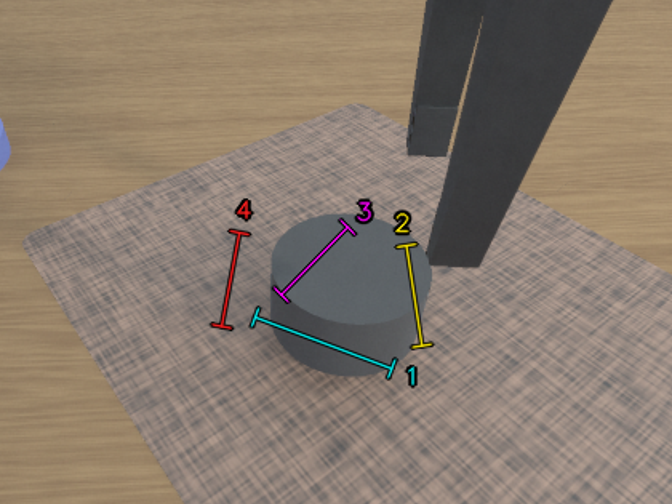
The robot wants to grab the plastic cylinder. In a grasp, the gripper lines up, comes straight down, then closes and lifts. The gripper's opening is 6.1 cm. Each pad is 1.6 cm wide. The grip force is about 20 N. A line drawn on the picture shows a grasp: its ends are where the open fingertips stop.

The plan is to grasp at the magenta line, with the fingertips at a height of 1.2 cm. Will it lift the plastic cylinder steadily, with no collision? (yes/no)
no
